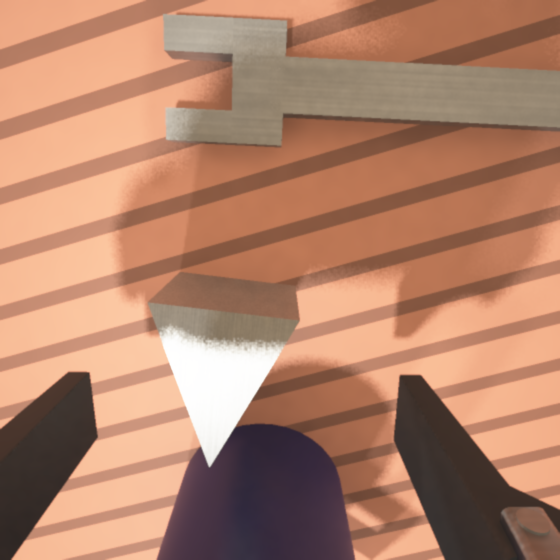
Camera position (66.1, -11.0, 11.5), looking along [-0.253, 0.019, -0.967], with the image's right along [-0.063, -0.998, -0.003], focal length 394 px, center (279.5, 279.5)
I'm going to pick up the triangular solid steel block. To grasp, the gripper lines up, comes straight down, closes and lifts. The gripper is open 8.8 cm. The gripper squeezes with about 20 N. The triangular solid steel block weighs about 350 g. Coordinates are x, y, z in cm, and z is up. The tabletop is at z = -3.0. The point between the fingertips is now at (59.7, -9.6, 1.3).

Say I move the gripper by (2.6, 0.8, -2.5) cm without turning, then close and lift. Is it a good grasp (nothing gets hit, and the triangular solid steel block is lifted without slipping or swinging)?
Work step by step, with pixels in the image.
Open fingertips: (91, 296) and (352, 298)
Their height above the table: 1.8 cm
Way in: clear.
The fingers overlap it by 2.0 cm from their tips.
Width at the pads: 4.3 cm
Once gripped, the pads press on it head-on.
Weight: about 350 g
Center of mass: (227, 342), 1.4 cm horizontally from the middle of where it's gripped
The pads can hold that.
Answer: Yes
